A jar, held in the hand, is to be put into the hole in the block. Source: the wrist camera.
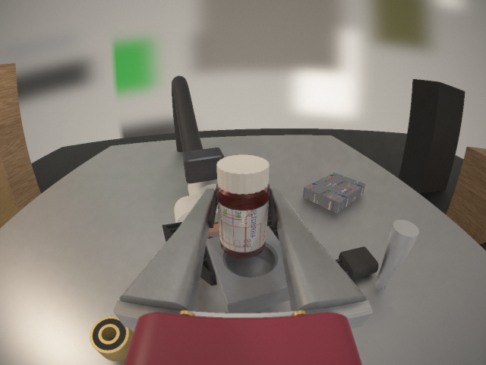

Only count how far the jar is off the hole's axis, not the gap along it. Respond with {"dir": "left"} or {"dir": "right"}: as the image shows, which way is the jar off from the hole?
{"dir": "left"}
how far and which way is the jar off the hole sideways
5.5 mm left
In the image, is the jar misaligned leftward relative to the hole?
Yes
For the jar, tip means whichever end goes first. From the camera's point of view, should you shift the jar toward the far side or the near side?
The near side
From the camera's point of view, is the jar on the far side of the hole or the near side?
The far side
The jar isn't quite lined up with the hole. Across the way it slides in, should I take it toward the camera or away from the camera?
toward
